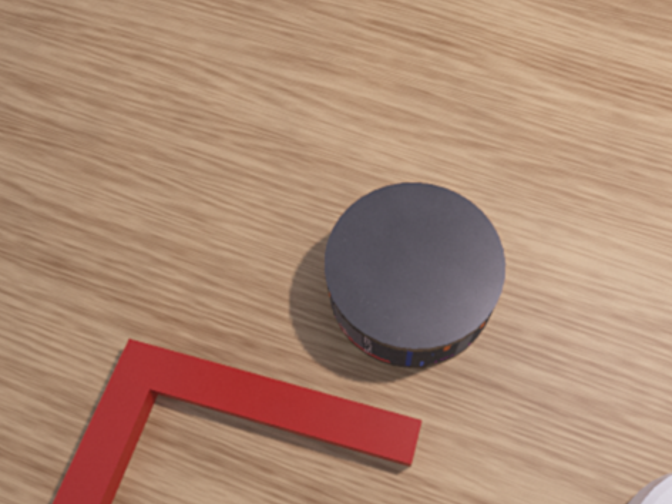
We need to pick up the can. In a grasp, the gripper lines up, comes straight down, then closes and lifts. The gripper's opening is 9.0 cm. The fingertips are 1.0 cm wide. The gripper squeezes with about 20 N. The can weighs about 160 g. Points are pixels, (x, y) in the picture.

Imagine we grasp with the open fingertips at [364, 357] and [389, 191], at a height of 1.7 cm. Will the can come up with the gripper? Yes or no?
Yes
